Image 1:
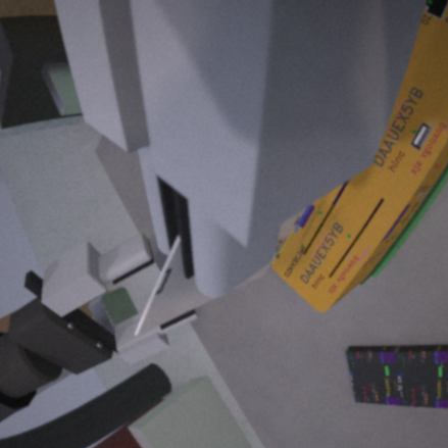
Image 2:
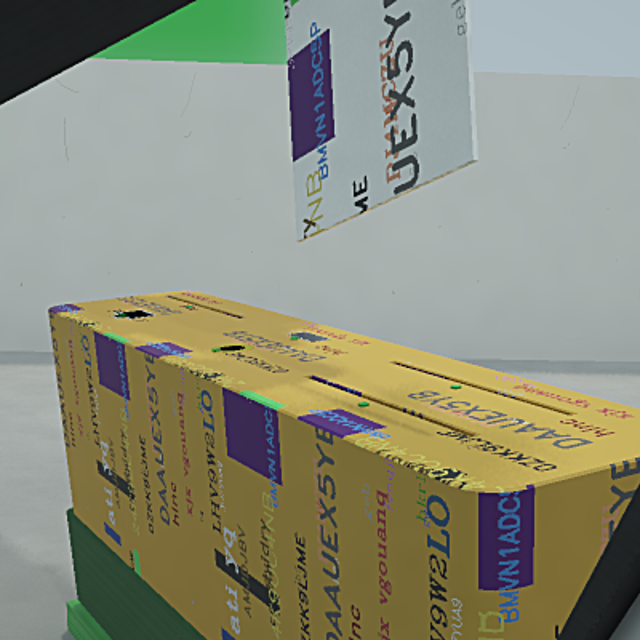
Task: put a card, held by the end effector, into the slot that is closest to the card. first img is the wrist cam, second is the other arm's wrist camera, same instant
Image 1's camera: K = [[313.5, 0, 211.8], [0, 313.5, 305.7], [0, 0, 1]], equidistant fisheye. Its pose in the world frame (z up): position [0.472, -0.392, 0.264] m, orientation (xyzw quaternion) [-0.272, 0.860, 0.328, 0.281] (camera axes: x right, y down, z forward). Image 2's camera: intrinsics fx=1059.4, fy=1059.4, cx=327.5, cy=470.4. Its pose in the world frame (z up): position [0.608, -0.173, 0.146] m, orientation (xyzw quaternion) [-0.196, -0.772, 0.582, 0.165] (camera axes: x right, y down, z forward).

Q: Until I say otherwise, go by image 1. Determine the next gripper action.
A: Tilt the card's rear end 3° down in the image and 18° farther from the camera, pivoting on its leading end. Then guide it straight in.

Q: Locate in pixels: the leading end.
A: [293, 227]

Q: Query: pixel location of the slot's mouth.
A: [326, 217]

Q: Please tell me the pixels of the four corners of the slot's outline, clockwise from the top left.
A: [348, 175], [351, 177], [305, 254], [303, 252]

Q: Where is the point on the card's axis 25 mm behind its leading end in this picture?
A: [275, 229]

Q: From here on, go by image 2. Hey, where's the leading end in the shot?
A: [375, 207]

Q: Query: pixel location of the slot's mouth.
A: [381, 402]

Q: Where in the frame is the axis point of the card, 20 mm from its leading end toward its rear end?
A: [369, 88]

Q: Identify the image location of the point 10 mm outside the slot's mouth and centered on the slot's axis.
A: [380, 346]

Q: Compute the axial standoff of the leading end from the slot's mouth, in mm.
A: 33.7

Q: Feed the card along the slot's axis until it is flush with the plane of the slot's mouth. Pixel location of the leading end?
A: [381, 401]

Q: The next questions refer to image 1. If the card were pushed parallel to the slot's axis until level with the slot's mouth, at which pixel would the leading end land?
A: [326, 217]
